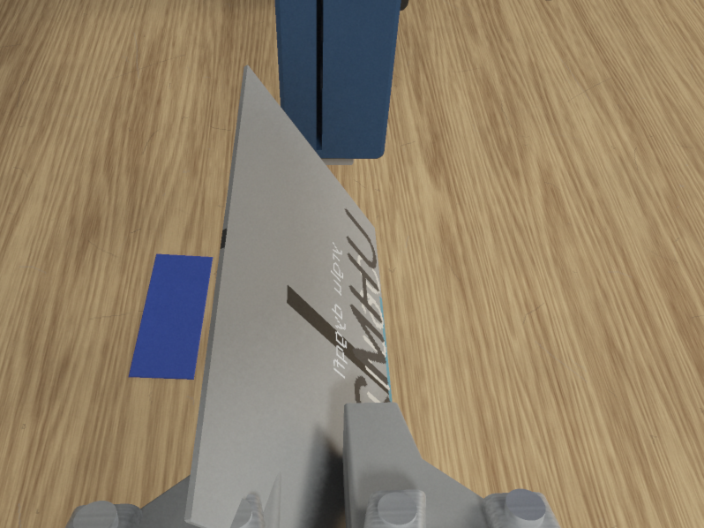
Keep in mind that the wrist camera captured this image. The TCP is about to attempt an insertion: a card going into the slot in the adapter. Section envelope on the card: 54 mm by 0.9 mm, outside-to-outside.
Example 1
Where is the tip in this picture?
[318, 157]
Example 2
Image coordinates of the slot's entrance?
[319, 62]
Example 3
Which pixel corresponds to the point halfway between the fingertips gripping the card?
[314, 439]
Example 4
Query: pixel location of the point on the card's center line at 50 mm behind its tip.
[321, 344]
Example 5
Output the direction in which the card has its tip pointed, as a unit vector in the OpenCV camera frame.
[-0.05, -0.76, 0.65]
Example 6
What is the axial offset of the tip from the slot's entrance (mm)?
28.8 mm
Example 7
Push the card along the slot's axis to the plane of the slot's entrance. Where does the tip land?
[317, 86]
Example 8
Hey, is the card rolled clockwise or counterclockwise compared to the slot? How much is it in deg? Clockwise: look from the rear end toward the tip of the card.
counterclockwise, 32 degrees
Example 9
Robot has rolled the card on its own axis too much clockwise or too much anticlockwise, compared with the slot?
anticlockwise
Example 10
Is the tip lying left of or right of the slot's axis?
left
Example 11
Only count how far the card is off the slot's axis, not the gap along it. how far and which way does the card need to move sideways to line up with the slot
0.7 mm right
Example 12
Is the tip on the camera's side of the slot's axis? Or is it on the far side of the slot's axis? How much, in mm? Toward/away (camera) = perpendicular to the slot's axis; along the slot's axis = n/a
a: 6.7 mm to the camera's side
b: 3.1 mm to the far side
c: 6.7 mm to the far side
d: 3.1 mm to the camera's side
c
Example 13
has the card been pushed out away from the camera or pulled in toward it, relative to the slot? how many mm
pushed out away from the camera, 6.7 mm
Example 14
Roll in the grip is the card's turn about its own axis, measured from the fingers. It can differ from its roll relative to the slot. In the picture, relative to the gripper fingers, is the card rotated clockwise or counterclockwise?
It's rotated counterclockwise.
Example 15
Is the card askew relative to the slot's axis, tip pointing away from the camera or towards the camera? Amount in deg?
0 degrees
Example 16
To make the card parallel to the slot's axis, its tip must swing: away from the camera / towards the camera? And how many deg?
0 degrees
